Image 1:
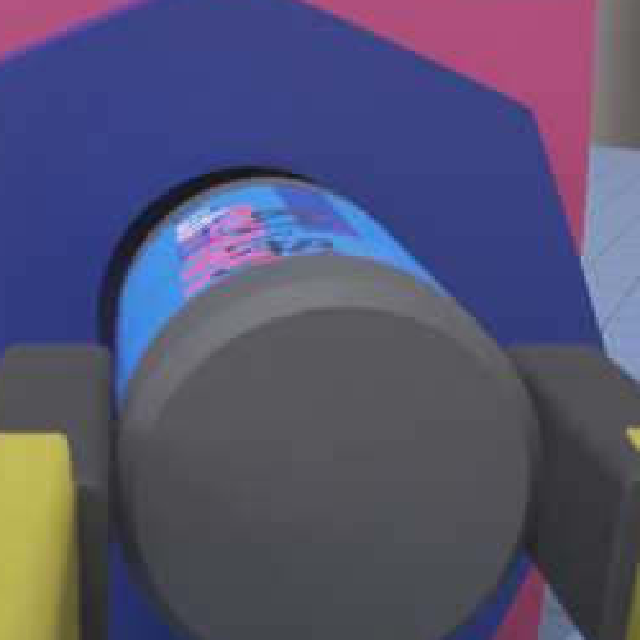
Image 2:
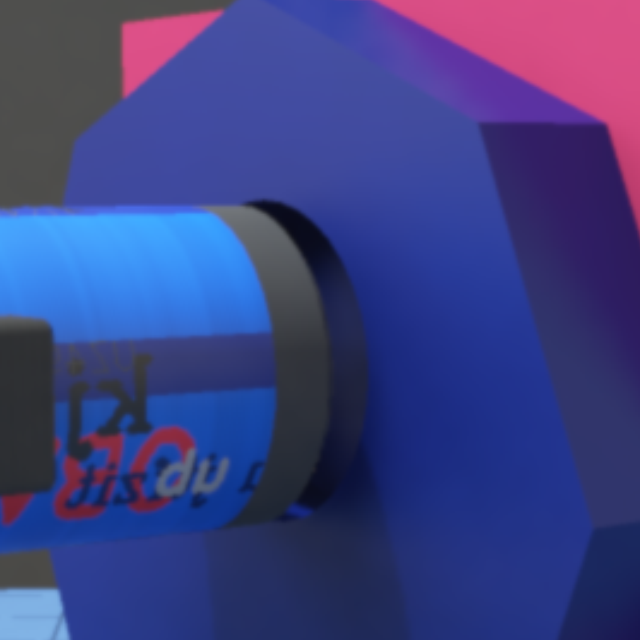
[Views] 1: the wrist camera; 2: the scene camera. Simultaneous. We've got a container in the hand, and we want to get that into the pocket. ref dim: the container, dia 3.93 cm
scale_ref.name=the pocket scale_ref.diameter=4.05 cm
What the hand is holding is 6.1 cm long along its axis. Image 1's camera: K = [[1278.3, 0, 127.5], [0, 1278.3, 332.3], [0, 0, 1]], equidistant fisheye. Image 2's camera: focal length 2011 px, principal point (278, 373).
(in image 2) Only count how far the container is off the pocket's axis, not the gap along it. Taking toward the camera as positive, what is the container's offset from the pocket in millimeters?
1.9 mm
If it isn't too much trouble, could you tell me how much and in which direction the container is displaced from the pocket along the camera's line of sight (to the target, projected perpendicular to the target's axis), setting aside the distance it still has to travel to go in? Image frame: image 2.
1.9 mm toward the camera
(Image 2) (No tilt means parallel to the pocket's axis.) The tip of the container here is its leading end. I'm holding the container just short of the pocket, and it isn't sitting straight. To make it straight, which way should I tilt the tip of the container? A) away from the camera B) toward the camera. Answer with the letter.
A
